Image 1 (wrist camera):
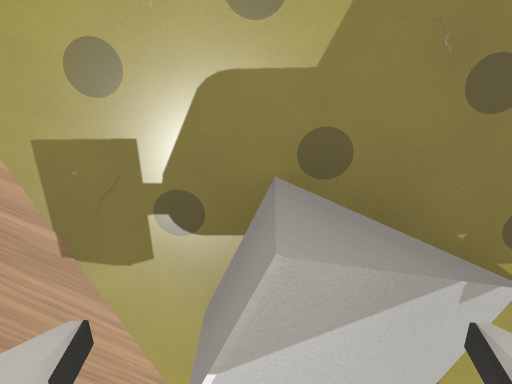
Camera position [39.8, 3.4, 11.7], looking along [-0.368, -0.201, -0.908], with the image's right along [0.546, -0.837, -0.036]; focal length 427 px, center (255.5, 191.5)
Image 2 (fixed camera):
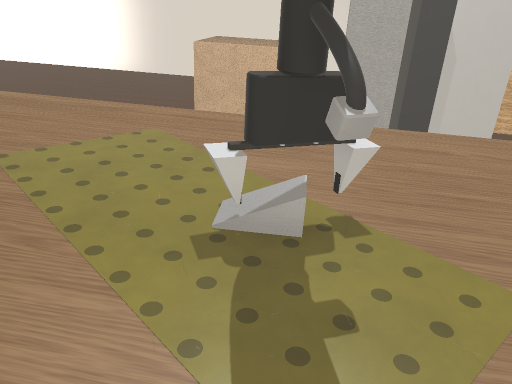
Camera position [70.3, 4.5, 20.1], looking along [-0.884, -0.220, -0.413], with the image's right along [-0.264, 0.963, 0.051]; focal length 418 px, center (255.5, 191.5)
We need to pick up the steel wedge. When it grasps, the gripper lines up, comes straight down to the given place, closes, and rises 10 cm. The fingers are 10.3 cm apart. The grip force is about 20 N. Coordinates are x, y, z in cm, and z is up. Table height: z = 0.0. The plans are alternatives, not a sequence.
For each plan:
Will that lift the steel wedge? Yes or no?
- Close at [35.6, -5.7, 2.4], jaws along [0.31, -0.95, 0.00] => No
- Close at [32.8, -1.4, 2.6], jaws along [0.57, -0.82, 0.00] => No
